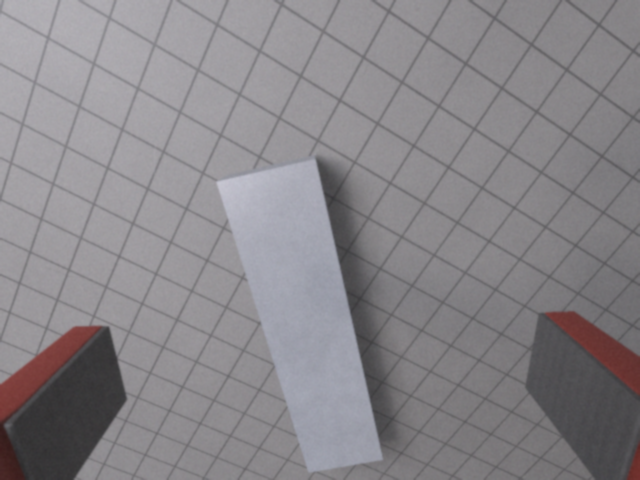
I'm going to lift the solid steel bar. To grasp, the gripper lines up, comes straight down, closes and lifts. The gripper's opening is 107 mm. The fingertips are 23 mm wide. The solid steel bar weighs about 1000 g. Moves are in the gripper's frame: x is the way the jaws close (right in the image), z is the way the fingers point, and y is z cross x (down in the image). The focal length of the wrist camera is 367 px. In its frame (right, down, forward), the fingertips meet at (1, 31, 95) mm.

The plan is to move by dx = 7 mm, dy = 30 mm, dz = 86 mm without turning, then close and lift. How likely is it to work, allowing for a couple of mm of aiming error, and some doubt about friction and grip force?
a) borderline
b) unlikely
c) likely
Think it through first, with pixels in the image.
Open fingertips: (231, 304) and (441, 297)
Their height above the table: 8 mm
Way in: clear.
The fingers overlap it by 10 mm from their tips.
Width at the pads: 44 mm
Once gripped, the pads press on it head-on.
Weight: about 1000 g
Center of mass: (311, 330), 17 mm horizontally from the middle of where it's gripped
The pads can hold that.
Answer: c
